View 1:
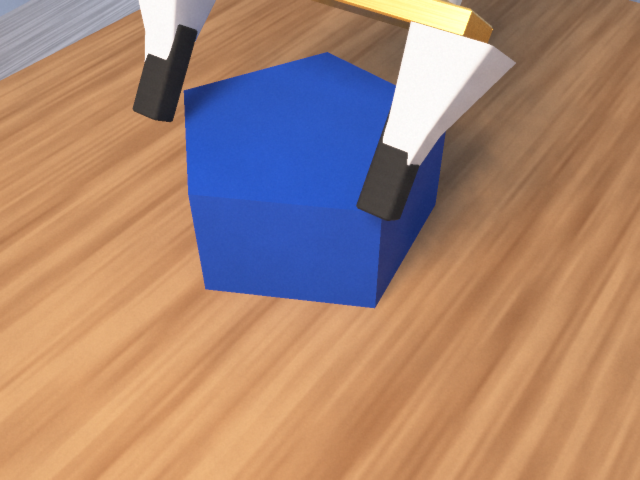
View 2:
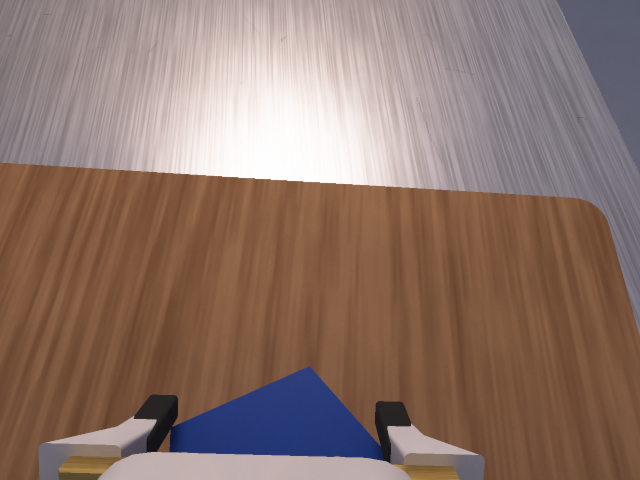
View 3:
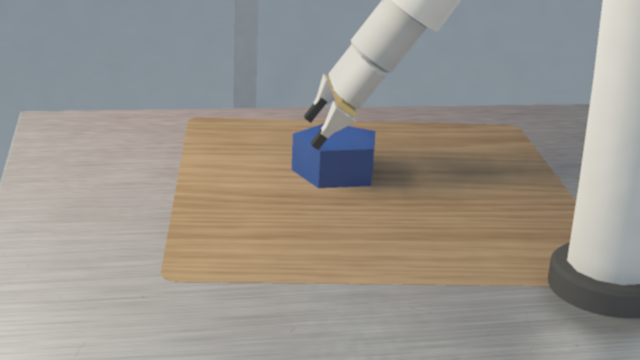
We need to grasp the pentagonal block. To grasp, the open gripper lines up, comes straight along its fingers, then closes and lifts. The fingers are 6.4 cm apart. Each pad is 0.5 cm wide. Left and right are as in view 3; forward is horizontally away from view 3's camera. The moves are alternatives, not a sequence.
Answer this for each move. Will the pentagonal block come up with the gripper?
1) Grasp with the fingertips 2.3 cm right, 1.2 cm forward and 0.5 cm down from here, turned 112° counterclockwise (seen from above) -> No
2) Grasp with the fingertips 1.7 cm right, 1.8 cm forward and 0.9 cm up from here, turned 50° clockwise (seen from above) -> No
